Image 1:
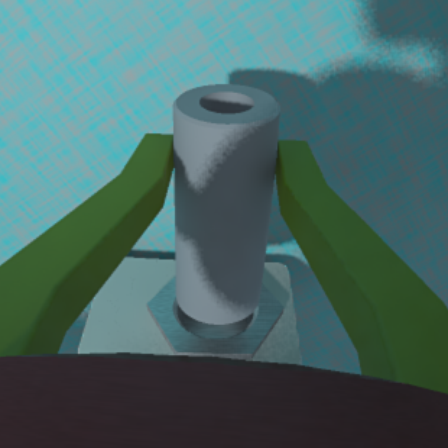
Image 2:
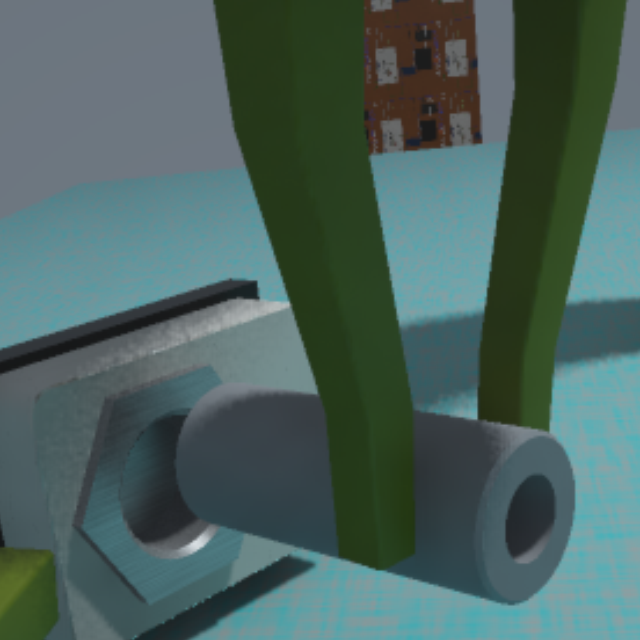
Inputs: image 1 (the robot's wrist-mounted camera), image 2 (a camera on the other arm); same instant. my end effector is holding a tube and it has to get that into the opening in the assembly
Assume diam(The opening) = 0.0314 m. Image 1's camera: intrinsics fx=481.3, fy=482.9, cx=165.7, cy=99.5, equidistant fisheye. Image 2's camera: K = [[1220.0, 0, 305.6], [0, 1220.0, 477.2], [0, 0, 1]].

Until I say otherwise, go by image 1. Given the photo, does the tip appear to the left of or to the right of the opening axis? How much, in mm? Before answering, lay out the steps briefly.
Tip at (218, 293), opening at (215, 306)
Gap along the axis ≈ 18.7 mm
Pushed straight in, it lands at (215, 325)
Its miss has a component of 1.5 px to the right
Scale that way ≈ 2.53 px/mm
Offset = 1.5 / 2.53 = 0.6 mm
Answer: right, 0.6 mm

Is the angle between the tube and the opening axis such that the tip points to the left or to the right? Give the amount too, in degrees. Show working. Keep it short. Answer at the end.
Tip at (218, 293)
50 mm back along its center line: (224, 178)
If it were straight, that would be at (224, 178)
The difference has a component of 0.0 px to the right
At about 3.26 px/mm, that's 0.0 / 3.26 = 0.0 mm
Its tail end leans asin(0.0 / 50) = 0° that way
Answer: 0°

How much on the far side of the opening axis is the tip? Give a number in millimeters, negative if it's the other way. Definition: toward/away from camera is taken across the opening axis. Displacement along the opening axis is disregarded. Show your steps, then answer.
Image 1: tip at (218, 293), opening at (215, 306)
Image 2: tip at (230, 453), opening at (180, 484)
Let g be the gap along the axis, d the offset away from image 1's camera, and s the offset to the right in image 1
s ≈ 0.6 mm
In image 1 it looks 5.0 mm out along the axis: 0.68 g + 0.73 d = 5.0
In image 2 it looks -8.9 mm across the axis (down is positive): 0.88 d + 0.48 s = -8.9
Solving: g = 18.6 mm, d = -10.4 mm
Answer: -10.4
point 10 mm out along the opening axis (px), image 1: (216, 289)
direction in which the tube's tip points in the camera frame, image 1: [0.02, 0.92, 0.39]
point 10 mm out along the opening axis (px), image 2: (210, 491)
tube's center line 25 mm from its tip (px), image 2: (316, 472)
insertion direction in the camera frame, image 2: [-0.73, -0.16, 0.66]
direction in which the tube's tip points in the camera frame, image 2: [-0.73, -0.16, 0.66]
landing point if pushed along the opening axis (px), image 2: (172, 441)

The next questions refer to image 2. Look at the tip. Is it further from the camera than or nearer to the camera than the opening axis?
nearer

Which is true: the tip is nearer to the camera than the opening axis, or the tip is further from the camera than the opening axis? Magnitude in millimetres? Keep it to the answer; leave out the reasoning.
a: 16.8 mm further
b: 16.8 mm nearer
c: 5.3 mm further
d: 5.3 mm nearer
d

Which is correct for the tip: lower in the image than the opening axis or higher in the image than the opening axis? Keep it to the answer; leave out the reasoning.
higher
